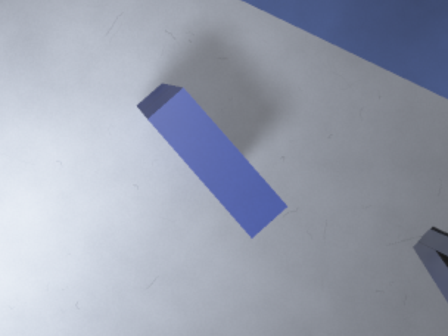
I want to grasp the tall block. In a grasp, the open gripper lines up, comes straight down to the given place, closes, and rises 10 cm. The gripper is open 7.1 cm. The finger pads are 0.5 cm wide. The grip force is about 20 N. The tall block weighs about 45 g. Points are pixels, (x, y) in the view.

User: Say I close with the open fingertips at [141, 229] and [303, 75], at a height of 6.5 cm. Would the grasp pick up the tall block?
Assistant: Yes.
